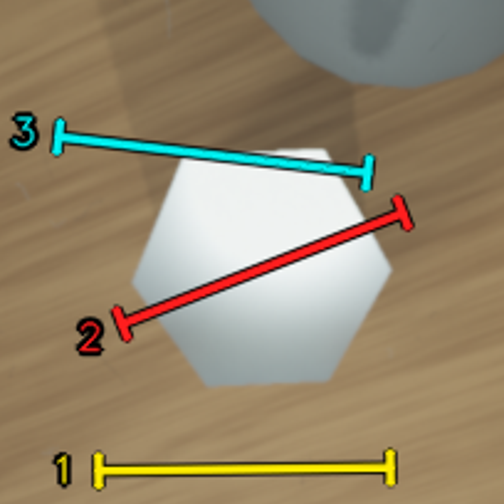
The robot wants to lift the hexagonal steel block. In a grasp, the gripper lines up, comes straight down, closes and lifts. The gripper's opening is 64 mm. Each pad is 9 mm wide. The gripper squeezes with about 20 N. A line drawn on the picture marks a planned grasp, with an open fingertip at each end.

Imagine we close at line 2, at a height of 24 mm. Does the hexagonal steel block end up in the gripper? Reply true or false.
true
